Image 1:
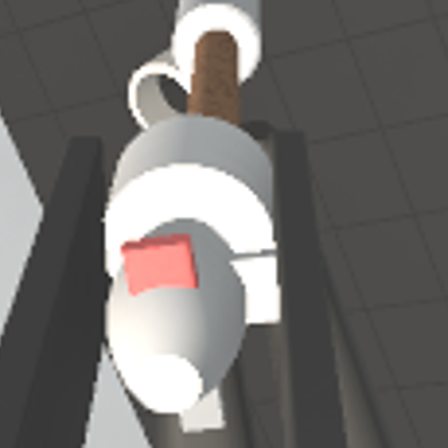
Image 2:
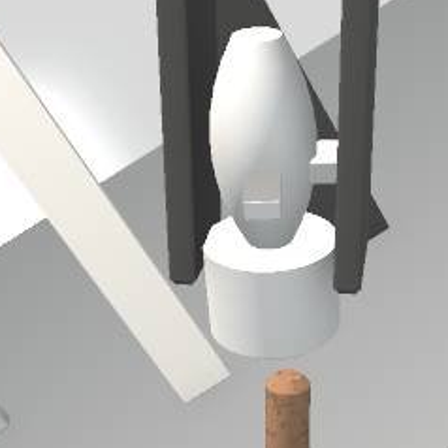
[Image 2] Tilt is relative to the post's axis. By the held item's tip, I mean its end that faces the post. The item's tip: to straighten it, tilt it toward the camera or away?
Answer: Toward, by 6°.

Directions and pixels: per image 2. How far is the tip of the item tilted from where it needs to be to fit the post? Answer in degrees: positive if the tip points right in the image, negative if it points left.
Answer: +3°

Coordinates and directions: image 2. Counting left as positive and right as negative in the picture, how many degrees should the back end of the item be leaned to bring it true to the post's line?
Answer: -3°

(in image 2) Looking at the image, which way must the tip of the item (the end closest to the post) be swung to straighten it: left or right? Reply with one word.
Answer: left

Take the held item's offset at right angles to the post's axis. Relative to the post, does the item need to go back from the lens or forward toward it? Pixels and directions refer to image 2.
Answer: Back from the lens, 1 mm.

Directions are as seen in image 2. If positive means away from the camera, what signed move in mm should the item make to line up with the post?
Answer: +1 mm

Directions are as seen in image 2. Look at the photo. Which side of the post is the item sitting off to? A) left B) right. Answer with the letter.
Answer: A
